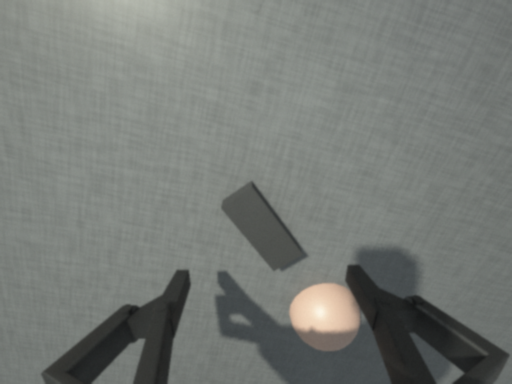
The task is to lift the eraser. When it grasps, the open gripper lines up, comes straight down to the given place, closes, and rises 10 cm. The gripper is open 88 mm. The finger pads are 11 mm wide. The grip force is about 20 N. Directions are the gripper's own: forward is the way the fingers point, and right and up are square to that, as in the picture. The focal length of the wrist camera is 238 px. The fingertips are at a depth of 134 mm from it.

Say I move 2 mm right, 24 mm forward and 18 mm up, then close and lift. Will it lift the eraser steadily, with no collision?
Yes.

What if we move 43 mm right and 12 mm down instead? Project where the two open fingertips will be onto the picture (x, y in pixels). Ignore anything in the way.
(266, 292) and (414, 288)

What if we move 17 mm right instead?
(221, 276) and (376, 272)

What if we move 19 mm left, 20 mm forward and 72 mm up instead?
(147, 142) and (313, 140)

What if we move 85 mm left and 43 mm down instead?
(57, 338) and (202, 333)

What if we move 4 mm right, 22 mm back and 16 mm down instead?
(191, 334) and (366, 328)

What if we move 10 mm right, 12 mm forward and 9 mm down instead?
(212, 274) and (352, 270)

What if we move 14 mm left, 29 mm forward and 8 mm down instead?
(181, 258) and (309, 255)
